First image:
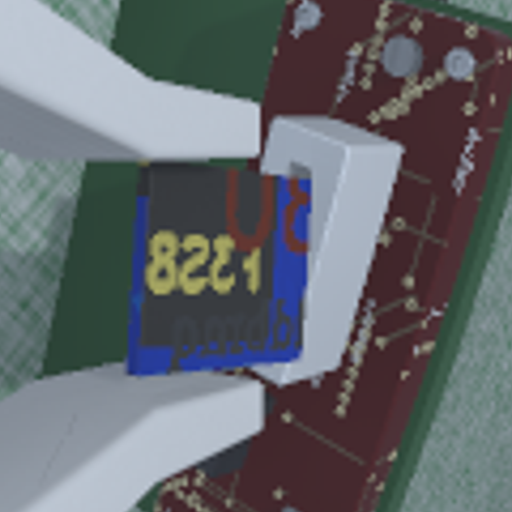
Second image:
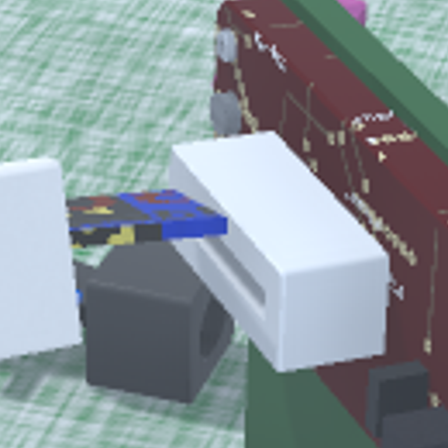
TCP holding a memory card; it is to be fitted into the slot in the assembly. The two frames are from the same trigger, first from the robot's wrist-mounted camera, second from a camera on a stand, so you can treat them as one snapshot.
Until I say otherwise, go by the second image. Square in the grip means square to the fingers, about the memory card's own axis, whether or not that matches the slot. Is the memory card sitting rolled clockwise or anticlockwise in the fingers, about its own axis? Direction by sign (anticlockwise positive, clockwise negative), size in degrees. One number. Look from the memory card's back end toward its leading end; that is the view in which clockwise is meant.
0
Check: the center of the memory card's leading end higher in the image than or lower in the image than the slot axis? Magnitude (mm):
higher, 5.7 mm
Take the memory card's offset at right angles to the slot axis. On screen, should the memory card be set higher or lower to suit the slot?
lower
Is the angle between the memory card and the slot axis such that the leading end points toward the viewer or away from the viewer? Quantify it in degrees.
toward, 6°
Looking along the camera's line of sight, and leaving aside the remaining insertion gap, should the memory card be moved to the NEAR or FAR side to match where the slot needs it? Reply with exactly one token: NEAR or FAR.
FAR
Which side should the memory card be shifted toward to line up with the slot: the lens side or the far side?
the far side
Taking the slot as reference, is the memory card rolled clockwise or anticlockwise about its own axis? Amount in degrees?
anticlockwise, 19°
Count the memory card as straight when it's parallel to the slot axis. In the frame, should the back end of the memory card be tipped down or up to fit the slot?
down
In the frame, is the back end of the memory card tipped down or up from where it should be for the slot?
up
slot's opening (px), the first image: (277, 253)
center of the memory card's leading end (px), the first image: (301, 270)
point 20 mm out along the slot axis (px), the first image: (179, 267)
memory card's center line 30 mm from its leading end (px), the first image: (150, 267)
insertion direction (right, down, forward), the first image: [0.71, -0.01, 0.70]
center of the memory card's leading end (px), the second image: (200, 211)
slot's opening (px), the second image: (222, 256)
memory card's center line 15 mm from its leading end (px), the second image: (78, 221)
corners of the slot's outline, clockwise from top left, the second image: (182, 194), (265, 291), (263, 321), (182, 223)
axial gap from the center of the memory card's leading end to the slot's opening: 2.8 mm
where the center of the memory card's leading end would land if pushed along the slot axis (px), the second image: (222, 208)
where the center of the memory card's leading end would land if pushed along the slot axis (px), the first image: (313, 267)
